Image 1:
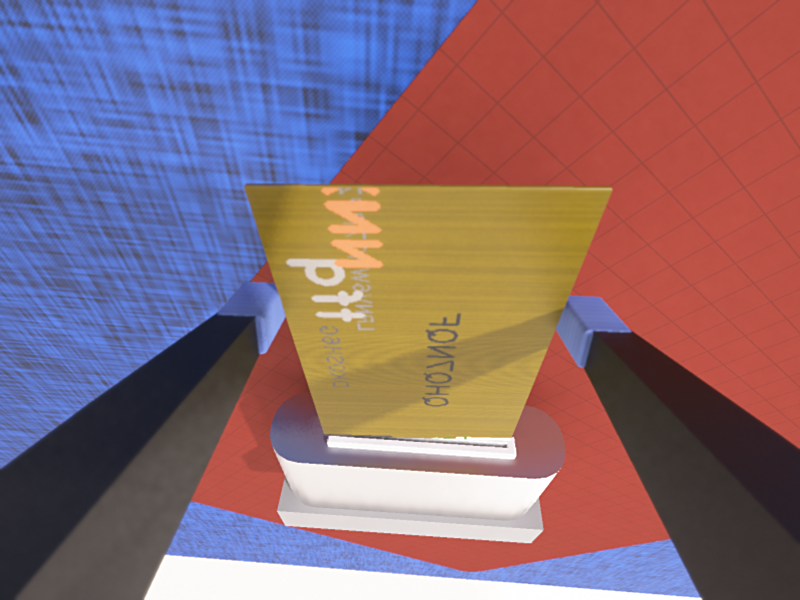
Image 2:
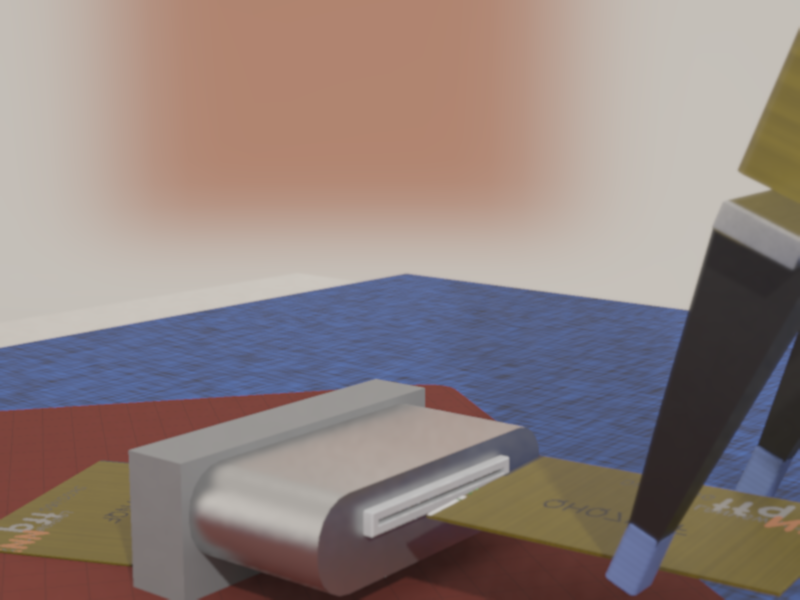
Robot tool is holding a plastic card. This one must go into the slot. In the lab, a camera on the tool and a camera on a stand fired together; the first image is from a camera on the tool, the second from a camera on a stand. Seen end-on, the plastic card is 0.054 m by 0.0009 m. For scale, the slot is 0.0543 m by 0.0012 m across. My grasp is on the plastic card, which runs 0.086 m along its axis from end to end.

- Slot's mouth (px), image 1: [421, 439]
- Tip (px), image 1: [416, 436]
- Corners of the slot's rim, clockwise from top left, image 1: [340, 432], [503, 443], [504, 447], [339, 435]
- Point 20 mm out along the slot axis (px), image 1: [426, 409]
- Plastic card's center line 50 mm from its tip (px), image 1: [420, 333]
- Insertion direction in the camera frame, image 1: [-0.03, 0.67, 0.75]
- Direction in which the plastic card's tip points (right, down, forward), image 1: [0.01, 0.66, 0.75]
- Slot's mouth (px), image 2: [445, 494]
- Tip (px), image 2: [486, 484]
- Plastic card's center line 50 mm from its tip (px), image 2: [670, 521]
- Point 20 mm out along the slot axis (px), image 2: [510, 510]
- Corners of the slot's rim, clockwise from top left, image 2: [381, 519], [502, 468], [502, 473], [381, 524]
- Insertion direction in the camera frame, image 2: [-0.79, -0.11, 0.61]
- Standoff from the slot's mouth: 0.0114 m
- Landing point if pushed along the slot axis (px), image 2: [450, 476]
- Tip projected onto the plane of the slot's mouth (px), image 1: [414, 452]

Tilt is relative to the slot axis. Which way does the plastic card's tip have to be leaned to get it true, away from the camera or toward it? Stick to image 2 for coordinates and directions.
Away

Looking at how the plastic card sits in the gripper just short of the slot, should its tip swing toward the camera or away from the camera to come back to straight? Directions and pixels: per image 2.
Its tip should swing 2° away from the camera.

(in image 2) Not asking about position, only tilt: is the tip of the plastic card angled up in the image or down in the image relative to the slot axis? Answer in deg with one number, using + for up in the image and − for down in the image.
-1

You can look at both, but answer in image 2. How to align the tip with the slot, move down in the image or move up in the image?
Down

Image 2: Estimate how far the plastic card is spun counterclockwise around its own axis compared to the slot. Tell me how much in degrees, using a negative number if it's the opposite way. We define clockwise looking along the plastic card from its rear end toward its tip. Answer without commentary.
1

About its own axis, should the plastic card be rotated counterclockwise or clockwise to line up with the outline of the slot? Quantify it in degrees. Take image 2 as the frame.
Clockwise, 1°

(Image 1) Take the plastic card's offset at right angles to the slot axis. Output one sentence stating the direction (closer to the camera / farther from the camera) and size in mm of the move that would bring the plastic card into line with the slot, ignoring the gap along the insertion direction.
Move it 4.7 mm farther from the camera.
